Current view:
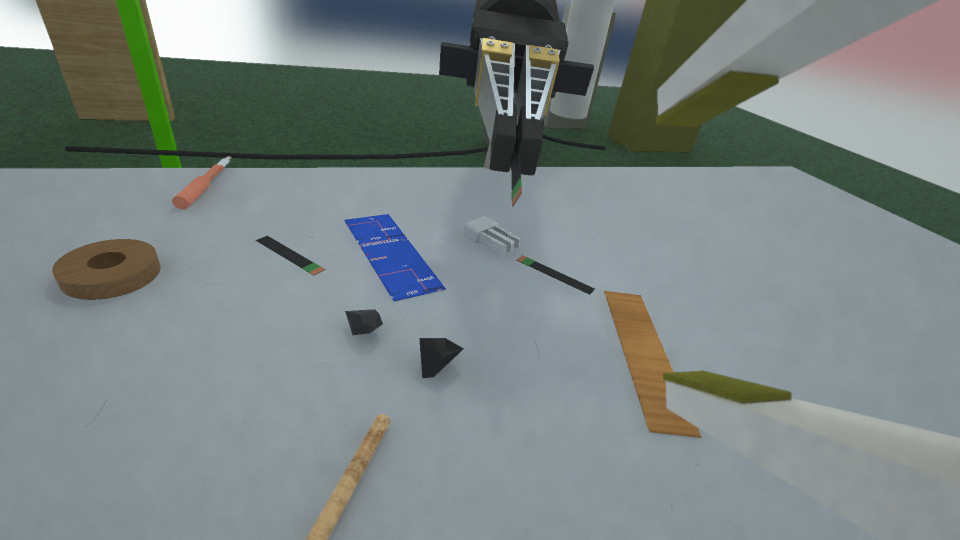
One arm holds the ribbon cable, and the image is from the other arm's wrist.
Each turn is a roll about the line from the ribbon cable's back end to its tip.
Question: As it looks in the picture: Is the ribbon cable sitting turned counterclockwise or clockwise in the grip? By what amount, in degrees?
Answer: 16° clockwise
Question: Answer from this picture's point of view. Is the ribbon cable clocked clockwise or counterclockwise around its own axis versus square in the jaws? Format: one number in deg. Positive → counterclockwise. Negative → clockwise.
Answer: -16
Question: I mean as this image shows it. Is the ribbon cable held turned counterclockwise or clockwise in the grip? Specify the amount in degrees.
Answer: 16° clockwise
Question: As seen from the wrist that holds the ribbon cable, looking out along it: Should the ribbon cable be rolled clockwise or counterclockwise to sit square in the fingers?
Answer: clockwise
